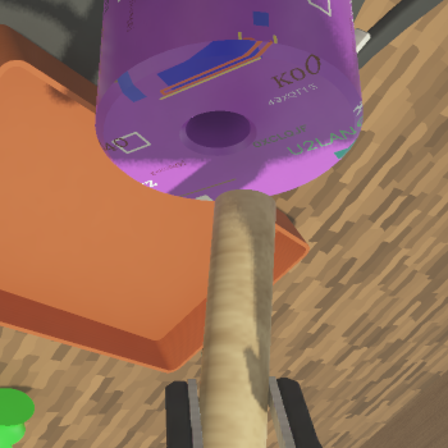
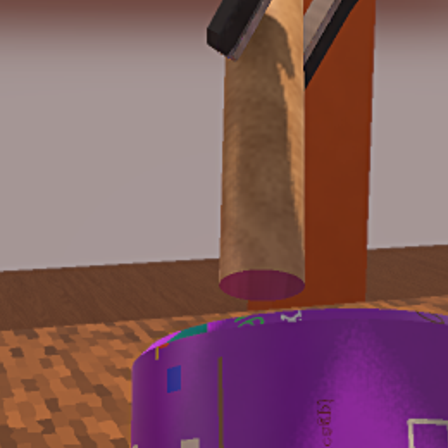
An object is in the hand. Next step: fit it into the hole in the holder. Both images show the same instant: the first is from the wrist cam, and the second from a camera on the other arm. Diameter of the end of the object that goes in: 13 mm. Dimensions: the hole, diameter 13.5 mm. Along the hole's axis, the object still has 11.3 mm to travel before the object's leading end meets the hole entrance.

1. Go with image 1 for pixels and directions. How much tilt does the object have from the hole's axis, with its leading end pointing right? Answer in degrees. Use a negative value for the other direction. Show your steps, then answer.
Leading end at [245, 204]
30 mm back along its center line: [236, 339]
If it were straight, that would be at [248, 339]
The difference has a component of 11.8 px left
At about 5.16 px/mm, that's 11.8 / 5.16 = 2.3 mm
Its tail end leans asin(2.3 / 30) = 4° that way, so its leading end points right
=> 4

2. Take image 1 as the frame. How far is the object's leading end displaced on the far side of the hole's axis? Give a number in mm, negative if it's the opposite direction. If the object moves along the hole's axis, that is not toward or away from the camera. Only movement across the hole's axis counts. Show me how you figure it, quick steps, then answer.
Image 1: leading end at [245, 204], hole at [218, 134]
Image 2: leading end at [261, 285], hole at [338, 357]
Let g be the gap along the axis, d the offset away from image 1's camera, and s the offset to the right in image 1
s ≈ 5.4 mm
In image 1 it looks 14.8 mm out along the axis: 0.82 g + 0.57 d - 0.01 s = 14.8
In image 2 it looks -11.0 mm across the axis (right is positive): -0.93 d - 0.36 s = -11.0
Solving: g = 11.3 mm, d = 9.7 mm
=> 9.7

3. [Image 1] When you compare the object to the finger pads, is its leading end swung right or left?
Right

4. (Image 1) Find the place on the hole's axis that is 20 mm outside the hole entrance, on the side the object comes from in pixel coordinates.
[218, 220]

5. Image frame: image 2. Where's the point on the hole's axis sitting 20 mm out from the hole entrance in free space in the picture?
[332, 231]

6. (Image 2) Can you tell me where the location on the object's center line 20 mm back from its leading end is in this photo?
[263, 168]

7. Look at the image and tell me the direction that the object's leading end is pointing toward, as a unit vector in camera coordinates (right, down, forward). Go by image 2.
[-0.02, 0.95, -0.31]

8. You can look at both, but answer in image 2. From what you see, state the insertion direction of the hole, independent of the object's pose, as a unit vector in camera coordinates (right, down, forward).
[0.02, 0.97, -0.25]

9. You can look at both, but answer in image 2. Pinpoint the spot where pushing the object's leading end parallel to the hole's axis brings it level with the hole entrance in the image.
[263, 358]

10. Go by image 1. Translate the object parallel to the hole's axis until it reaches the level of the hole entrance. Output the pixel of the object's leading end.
[243, 159]
